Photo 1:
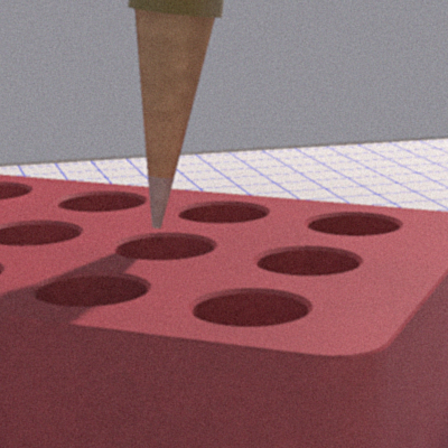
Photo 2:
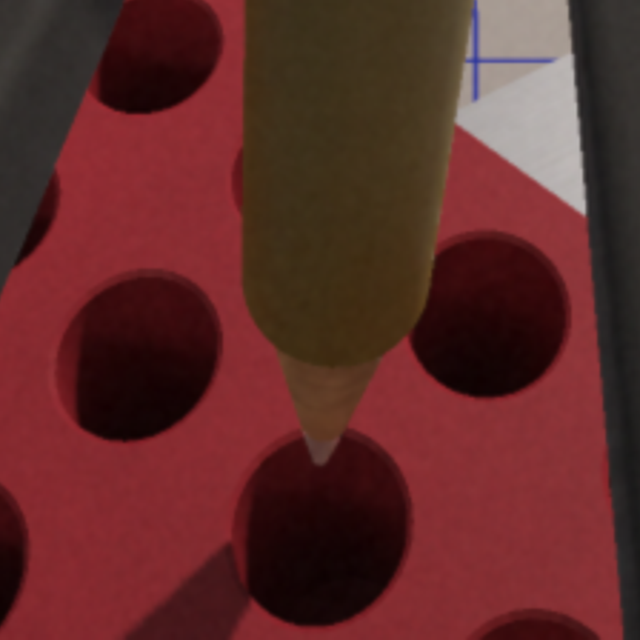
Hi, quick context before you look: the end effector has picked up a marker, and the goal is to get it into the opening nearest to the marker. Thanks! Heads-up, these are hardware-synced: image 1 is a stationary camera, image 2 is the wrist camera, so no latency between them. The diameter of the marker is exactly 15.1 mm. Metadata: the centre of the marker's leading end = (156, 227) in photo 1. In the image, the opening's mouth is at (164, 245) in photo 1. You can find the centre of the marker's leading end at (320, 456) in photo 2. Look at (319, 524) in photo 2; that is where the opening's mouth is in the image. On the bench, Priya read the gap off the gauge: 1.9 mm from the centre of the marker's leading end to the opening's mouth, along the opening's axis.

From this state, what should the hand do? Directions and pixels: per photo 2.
Tilt the marker's top 6.5° left, pivoting on its bottom. Move the marker 1.3 mm left and 4.9 mm towards the camera. Then push it straight in.
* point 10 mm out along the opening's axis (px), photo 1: (162, 186)
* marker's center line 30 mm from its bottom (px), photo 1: (172, 46)
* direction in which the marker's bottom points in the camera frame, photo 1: [-0.11, 0.96, 0.27]
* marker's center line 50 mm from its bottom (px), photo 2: (344, 174)
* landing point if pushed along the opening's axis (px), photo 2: (322, 464)
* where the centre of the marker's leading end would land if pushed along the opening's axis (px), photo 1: (156, 238)
